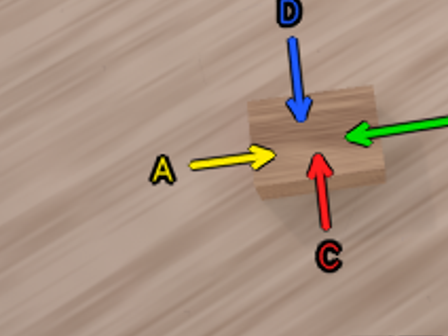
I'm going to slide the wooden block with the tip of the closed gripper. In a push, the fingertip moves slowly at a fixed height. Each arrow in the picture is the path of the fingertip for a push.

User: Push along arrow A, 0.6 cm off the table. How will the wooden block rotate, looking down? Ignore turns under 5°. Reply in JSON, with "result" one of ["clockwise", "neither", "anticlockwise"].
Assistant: {"result": "neither"}
